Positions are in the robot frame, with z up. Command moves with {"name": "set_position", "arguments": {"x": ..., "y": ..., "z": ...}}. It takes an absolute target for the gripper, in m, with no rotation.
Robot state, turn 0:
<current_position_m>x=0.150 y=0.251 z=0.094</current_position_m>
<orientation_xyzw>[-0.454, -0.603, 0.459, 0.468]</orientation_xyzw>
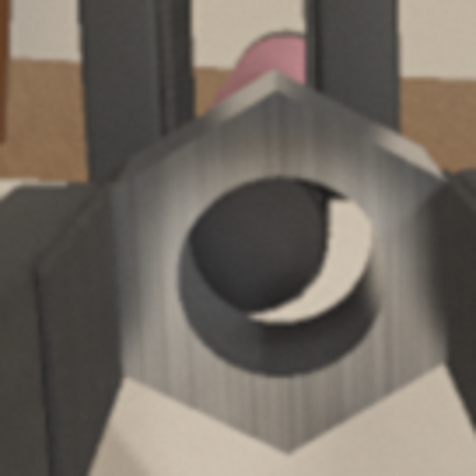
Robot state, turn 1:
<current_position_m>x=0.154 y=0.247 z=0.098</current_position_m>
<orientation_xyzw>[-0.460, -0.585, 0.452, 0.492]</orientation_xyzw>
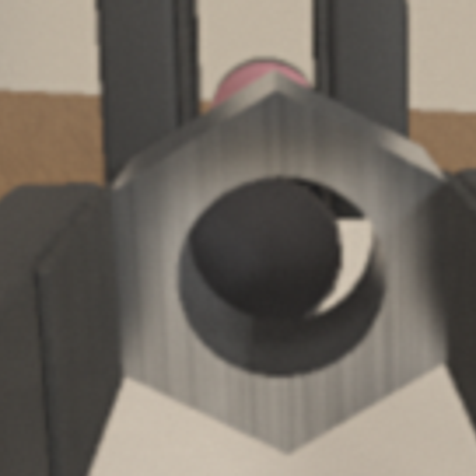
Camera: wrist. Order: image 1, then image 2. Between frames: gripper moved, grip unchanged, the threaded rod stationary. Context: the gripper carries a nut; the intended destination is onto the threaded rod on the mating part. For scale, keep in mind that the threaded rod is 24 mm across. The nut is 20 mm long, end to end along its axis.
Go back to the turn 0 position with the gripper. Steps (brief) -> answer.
Now at x=0.154 y=0.247 z=0.098
Move by x=-0.004 y=0.004 z=-0.004
x: 0.154 - 0.004 = 0.150
y: 0.247 + 0.004 = 0.251
z: 0.098 - 0.004 = 0.094
So: {"name": "set_position", "arguments": {"x": 0.150, "y": 0.251, "z": 0.094}}

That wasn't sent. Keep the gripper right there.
{"name": "set_position", "arguments": {"x": 0.154, "y": 0.247, "z": 0.098}}
